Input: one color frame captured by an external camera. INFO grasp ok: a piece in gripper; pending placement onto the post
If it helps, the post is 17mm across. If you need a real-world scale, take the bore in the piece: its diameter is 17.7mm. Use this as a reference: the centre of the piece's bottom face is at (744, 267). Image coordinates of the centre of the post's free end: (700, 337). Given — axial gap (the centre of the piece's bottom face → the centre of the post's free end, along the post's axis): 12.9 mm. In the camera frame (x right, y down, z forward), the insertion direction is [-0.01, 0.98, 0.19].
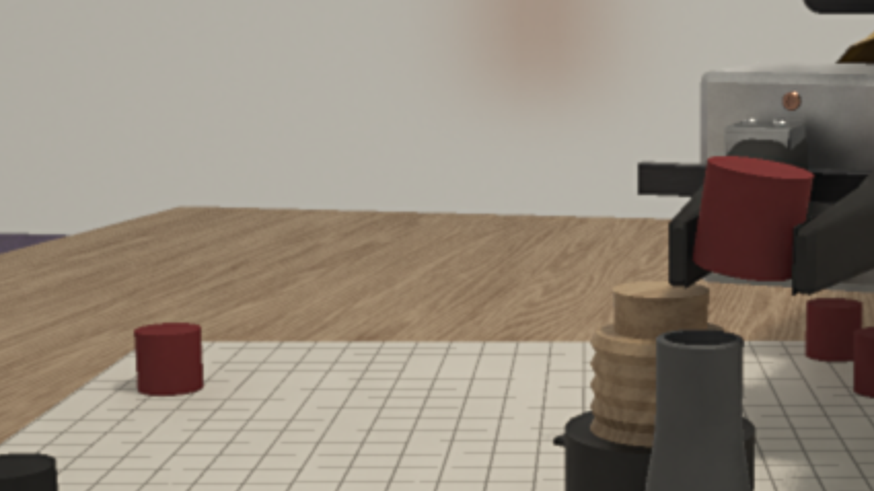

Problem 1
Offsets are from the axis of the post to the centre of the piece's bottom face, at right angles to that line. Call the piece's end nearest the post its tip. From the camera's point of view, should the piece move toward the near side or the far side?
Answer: Toward the near side.
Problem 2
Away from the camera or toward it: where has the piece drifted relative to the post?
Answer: Away from it
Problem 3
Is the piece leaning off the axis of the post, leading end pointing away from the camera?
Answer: Yes
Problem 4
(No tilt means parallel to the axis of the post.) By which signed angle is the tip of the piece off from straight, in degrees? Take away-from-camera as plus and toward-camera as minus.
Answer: +4°
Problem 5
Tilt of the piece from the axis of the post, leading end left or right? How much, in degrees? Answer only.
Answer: Left, 8°
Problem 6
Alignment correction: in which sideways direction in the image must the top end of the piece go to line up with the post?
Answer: Left
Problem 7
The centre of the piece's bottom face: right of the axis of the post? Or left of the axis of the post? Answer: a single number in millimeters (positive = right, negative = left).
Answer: 8.3
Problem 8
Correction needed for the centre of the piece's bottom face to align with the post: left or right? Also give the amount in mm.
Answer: Left, 8.3 mm
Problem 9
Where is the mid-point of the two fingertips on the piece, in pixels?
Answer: (738, 258)
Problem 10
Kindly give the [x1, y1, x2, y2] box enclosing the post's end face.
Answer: [656, 329, 744, 347]
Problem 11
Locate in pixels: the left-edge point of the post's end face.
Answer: (656, 337)
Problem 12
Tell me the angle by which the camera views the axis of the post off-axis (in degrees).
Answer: 78°
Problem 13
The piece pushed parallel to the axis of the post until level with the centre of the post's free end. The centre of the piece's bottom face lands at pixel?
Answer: (742, 332)
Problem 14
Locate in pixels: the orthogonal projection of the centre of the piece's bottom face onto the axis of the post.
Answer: (701, 271)
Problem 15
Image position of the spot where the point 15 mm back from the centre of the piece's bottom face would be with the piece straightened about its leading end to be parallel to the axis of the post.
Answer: (745, 191)
